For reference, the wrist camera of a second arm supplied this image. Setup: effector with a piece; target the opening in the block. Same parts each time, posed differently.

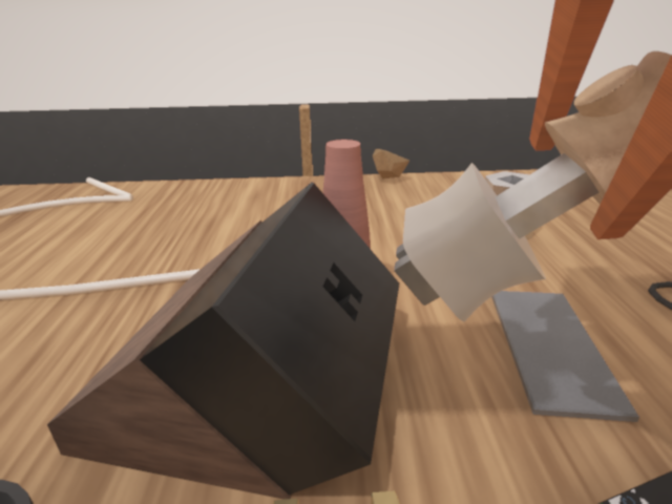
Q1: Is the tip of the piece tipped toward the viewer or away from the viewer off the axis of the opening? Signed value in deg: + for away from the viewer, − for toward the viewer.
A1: -2.2
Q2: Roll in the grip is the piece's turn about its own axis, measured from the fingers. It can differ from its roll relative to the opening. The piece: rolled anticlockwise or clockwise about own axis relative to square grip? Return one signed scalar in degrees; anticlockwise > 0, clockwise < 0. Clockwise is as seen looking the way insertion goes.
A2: -21.9
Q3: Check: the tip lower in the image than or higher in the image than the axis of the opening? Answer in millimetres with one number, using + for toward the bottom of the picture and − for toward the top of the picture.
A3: 6.4
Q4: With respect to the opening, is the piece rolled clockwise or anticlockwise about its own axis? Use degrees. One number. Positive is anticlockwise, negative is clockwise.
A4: 0.8

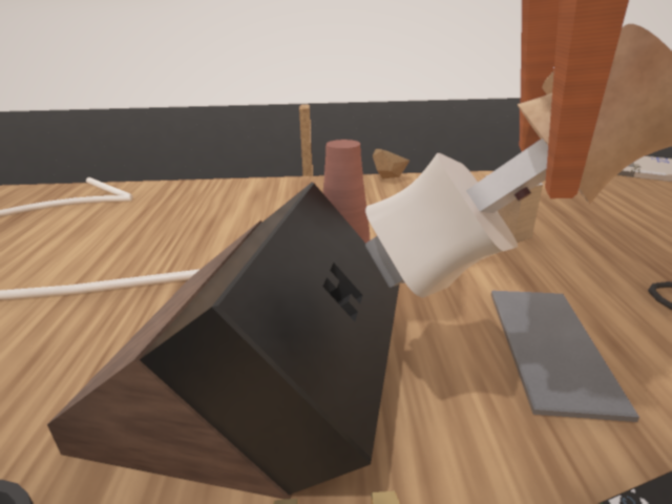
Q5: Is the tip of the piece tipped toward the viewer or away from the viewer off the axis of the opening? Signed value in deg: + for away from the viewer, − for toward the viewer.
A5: 0.6
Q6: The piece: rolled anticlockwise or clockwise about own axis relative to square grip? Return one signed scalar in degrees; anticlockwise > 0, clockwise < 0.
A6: -29.1
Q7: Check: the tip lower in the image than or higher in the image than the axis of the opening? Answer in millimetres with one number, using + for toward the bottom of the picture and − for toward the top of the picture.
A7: 0.0
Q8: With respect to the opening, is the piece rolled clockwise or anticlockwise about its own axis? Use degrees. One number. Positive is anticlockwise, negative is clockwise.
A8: -29.1

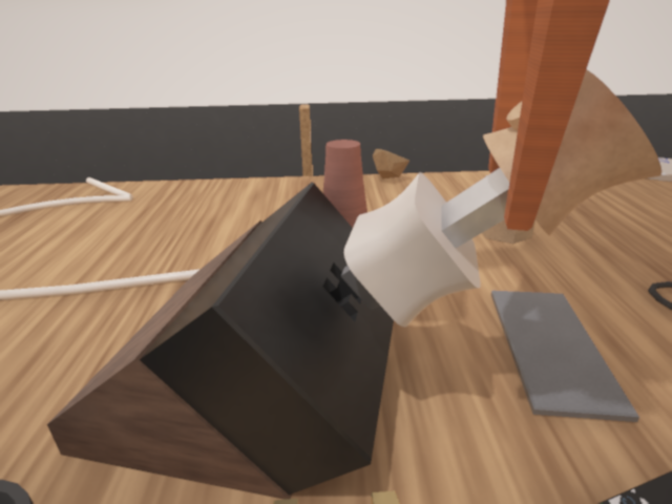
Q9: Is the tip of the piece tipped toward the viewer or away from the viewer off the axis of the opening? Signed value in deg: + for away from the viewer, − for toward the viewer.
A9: 0.0
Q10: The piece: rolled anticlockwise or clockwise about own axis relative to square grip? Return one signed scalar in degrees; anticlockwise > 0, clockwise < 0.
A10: 0.0
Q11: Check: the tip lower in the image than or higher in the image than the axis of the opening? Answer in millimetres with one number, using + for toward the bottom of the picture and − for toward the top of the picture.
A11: 0.0
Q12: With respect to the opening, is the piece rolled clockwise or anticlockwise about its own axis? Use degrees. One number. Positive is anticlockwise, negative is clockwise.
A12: 0.0

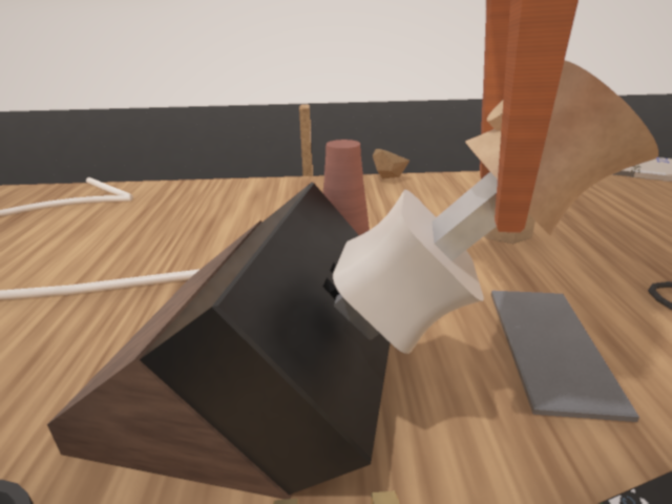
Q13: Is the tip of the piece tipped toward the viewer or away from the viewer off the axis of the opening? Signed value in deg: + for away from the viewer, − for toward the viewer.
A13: -3.0
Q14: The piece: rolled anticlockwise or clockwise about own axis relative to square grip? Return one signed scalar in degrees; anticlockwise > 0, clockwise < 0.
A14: 0.1
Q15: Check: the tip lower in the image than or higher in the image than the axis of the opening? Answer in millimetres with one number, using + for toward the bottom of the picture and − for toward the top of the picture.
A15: 6.6
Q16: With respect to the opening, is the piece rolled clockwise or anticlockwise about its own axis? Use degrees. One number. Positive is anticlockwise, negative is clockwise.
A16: -2.5

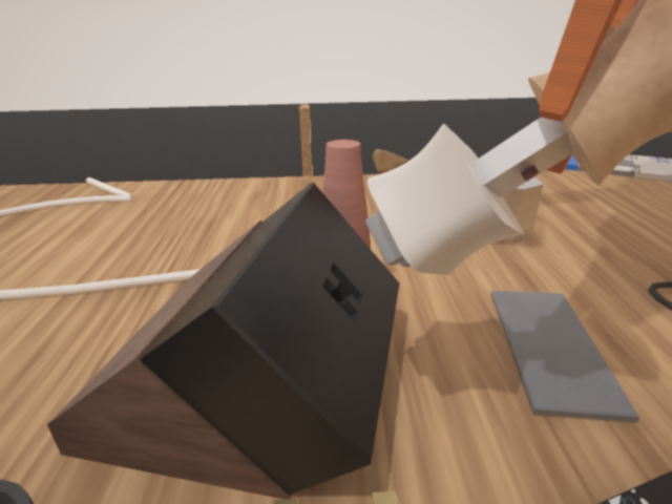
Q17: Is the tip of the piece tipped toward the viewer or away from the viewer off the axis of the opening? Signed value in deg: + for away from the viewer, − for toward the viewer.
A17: -0.7
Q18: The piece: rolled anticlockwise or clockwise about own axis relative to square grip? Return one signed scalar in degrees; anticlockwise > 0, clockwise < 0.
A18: -0.6
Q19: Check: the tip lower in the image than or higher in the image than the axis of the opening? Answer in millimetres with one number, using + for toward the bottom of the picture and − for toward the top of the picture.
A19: -4.8
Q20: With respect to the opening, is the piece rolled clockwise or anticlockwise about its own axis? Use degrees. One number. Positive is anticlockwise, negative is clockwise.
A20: -36.6

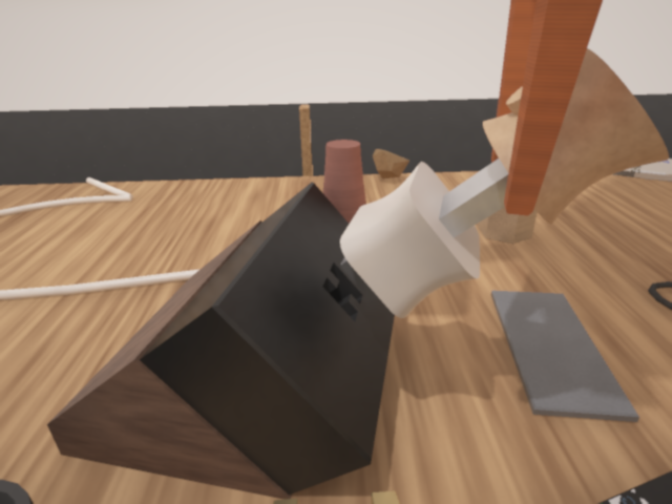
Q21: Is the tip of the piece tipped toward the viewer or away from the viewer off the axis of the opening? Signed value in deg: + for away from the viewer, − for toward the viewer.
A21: 3.1
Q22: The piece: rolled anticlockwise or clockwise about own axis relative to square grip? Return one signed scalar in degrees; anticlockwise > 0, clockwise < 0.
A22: 0.0
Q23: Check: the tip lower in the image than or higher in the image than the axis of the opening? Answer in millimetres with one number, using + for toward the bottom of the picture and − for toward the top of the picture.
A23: -2.2
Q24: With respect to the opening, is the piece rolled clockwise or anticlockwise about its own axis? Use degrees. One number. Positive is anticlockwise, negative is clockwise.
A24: -2.7

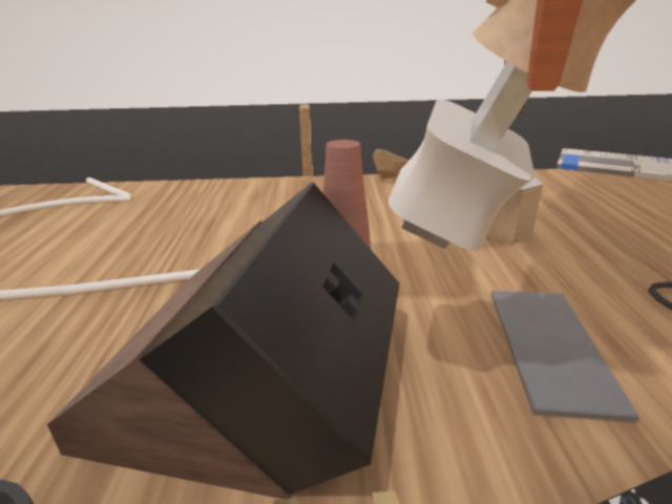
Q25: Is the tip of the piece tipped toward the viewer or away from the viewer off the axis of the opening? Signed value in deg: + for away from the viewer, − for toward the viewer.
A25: 16.8
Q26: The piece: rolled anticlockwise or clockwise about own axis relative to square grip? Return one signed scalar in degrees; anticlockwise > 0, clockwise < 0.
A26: -1.7
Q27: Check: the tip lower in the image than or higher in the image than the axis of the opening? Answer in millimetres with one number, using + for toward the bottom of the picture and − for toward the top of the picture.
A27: -3.2
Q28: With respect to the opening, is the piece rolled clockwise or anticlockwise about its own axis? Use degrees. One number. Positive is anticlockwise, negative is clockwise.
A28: 0.0

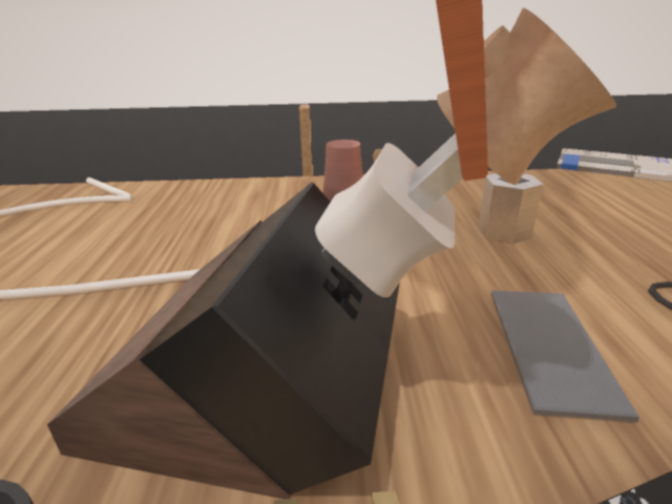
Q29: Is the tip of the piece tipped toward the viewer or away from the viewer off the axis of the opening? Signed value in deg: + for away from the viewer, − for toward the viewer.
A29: 4.2
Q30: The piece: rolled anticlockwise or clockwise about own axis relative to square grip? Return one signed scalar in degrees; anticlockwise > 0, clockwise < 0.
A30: -0.1
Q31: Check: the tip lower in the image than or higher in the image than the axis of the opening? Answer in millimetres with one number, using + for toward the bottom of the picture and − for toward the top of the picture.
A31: -8.5
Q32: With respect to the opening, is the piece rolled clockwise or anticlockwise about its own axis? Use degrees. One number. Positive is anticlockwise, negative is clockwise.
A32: 0.0
